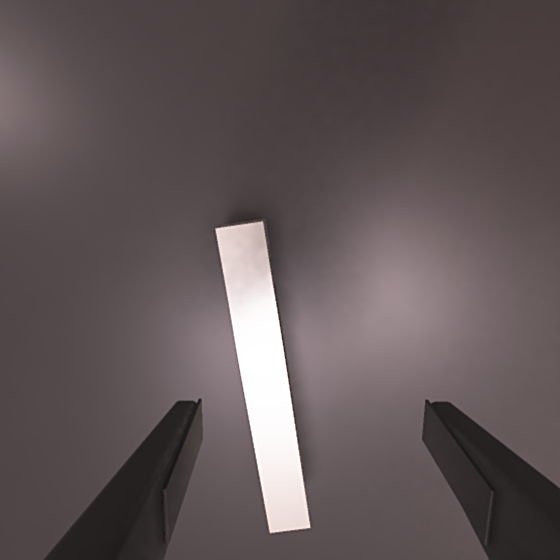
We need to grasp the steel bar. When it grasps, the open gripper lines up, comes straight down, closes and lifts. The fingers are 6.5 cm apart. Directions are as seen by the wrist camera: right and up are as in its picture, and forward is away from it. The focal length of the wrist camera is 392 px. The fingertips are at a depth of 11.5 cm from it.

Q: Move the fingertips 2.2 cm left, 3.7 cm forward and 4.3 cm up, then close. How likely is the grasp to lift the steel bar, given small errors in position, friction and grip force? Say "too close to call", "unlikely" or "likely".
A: too close to call
